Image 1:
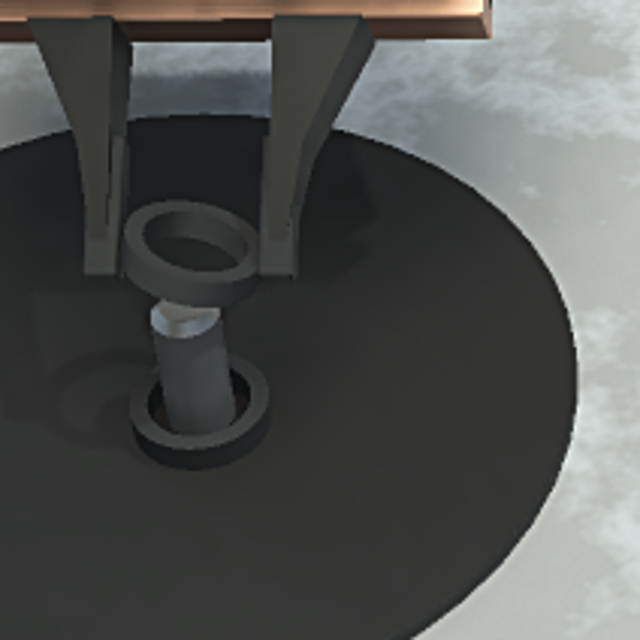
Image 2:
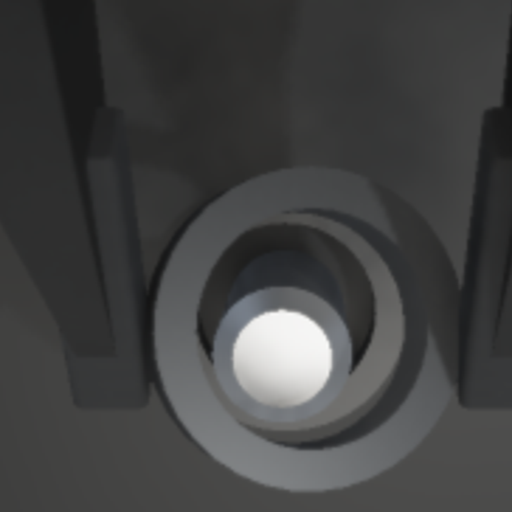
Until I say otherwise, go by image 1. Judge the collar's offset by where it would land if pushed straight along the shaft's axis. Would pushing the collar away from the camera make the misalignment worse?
Yes

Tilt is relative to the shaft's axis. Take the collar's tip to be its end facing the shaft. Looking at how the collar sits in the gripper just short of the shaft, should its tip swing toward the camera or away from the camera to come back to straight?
Its tip should swing 5° away from the camera.

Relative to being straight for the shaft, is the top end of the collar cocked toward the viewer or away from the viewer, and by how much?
Away from the viewer, 5°

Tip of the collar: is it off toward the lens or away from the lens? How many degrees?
Toward the lens, 5°

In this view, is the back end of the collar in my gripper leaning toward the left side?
No

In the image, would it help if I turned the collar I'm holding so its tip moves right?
Yes

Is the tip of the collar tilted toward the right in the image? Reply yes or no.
no

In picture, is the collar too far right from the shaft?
Yes

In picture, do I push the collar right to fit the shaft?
No

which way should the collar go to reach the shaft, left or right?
left
